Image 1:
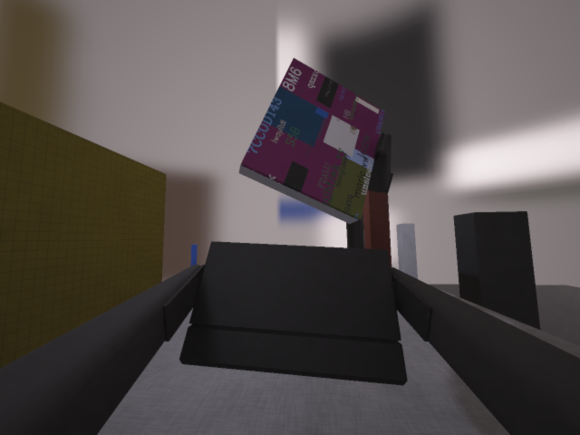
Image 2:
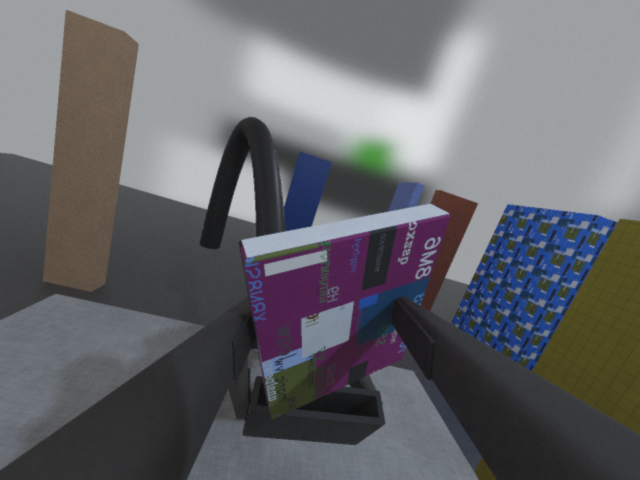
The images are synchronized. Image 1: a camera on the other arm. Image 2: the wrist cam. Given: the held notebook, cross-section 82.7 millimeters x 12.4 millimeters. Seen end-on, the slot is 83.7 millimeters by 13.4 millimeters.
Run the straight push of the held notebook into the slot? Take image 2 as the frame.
No. Tilt the held notebook's rear end 14° right and 6° down in the image, pivoting on its leading end. Roll it 23° clockwise, as seen from its rear end. Then slide it straight in.
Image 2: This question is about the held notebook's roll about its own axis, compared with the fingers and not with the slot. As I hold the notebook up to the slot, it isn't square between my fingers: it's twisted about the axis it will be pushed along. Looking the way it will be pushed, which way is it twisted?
Counterclockwise
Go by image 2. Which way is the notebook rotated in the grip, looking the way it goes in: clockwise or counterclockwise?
counterclockwise
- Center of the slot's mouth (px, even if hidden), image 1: (297, 253)
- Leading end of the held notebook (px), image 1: (300, 197)
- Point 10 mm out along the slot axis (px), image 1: (298, 236)
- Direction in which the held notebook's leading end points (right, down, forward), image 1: [-0.31, 0.88, -0.37]
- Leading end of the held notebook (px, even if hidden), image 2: (338, 377)
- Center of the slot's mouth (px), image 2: (320, 400)
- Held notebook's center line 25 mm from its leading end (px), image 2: (341, 351)
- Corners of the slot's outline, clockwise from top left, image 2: (260, 382), (375, 396), (379, 417), (256, 405)
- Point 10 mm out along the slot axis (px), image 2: (324, 394)
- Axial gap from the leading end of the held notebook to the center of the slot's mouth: 37.9 mm
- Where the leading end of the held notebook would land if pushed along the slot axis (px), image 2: (320, 401)
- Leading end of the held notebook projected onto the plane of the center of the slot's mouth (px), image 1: (296, 253)
